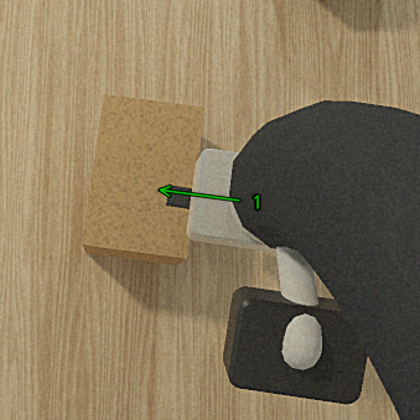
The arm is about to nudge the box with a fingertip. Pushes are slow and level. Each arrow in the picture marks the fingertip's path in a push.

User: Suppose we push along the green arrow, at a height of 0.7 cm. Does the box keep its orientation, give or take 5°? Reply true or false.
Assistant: true
